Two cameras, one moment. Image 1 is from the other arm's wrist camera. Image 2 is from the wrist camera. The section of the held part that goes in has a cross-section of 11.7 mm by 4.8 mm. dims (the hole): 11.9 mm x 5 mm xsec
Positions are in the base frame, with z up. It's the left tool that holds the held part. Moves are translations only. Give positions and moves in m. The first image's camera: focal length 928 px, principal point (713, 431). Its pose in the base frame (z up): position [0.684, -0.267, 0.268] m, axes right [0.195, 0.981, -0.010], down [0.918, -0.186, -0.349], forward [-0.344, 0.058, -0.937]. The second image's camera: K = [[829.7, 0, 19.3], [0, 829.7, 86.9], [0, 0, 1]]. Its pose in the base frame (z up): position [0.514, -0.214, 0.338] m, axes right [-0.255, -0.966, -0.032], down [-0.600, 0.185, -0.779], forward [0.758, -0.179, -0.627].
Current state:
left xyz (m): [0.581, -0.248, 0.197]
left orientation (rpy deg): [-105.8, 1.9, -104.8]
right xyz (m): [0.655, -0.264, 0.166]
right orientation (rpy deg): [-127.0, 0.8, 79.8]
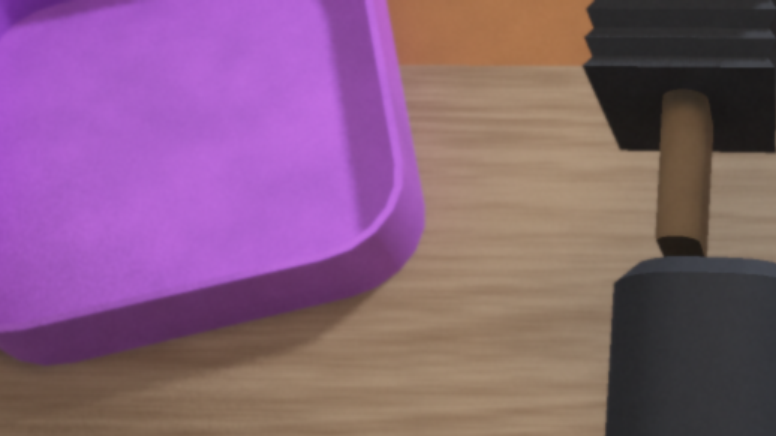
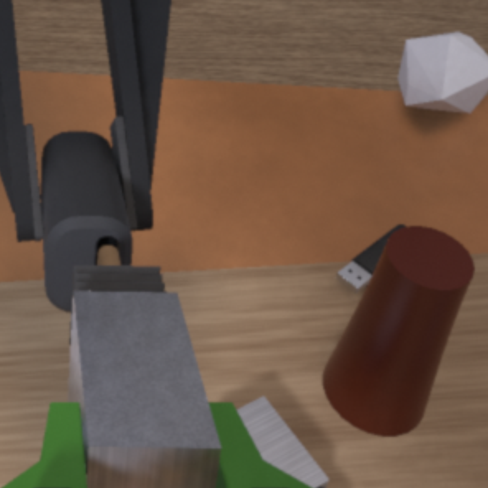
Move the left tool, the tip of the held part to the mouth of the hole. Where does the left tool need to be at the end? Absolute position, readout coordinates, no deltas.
[0.584, -0.249, 0.196]
